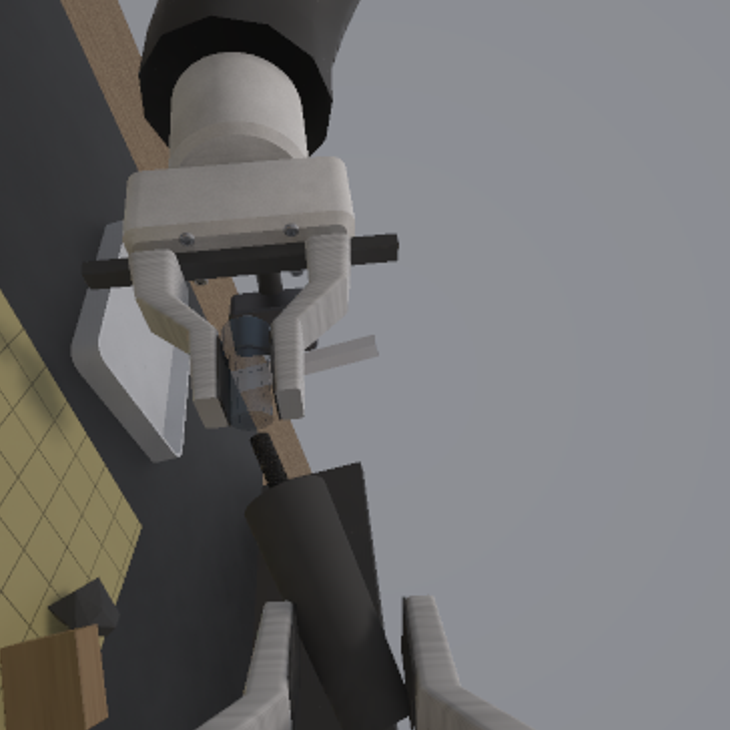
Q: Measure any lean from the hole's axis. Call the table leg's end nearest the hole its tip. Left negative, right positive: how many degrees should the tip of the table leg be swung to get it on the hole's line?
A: 17°

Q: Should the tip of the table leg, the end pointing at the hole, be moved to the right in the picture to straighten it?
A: Yes

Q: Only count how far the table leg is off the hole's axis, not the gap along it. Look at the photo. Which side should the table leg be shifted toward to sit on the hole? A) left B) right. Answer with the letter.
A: A

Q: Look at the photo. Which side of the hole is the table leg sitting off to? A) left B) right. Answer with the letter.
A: B

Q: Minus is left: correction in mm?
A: -2 mm
